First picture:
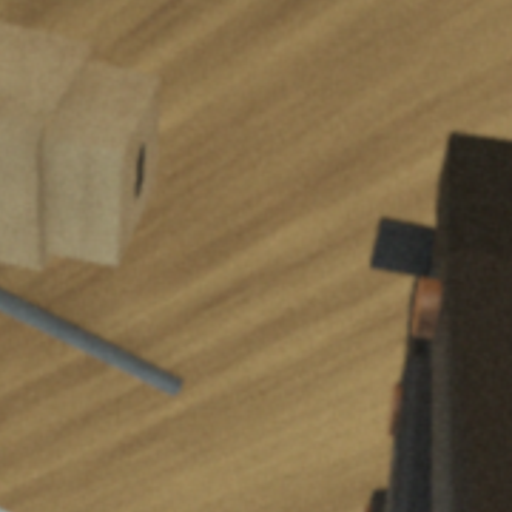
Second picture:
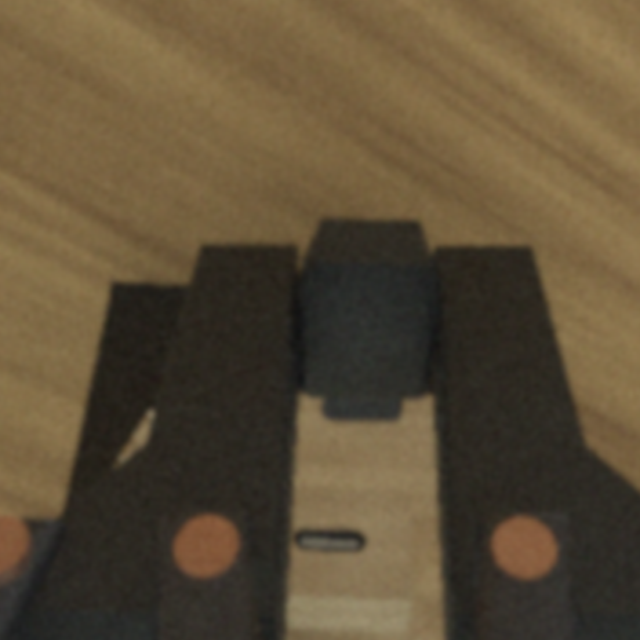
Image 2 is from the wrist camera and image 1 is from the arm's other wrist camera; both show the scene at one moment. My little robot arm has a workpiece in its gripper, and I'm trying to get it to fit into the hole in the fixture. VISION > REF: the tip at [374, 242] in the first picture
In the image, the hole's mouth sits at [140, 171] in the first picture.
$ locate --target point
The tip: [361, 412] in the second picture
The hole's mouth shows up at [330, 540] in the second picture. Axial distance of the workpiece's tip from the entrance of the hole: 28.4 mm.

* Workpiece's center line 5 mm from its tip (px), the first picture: [415, 250]
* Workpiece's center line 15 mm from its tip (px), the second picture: [366, 320]
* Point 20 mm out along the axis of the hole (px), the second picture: [339, 444]
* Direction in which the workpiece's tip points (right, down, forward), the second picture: [-0.03, 0.77, 0.63]
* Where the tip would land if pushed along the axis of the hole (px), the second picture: [345, 552]
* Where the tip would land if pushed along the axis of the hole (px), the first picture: [135, 191]

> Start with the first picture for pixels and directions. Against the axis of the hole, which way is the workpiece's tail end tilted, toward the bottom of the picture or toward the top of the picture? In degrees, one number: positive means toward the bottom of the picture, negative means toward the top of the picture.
-1

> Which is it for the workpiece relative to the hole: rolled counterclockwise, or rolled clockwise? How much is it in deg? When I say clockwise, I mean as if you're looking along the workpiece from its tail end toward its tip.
0 deg

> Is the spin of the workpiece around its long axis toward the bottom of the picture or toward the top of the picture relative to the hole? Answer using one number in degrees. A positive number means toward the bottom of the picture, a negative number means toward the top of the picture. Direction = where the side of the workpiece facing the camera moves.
0

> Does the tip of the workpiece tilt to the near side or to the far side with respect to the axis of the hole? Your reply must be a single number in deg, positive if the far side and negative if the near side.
2

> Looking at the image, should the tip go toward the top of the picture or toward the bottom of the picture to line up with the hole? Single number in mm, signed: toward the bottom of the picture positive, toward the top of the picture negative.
-2.3

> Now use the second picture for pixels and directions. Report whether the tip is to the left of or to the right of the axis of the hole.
Right

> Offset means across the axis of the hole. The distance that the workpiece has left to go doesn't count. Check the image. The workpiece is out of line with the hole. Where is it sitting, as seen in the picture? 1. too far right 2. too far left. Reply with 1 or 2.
1
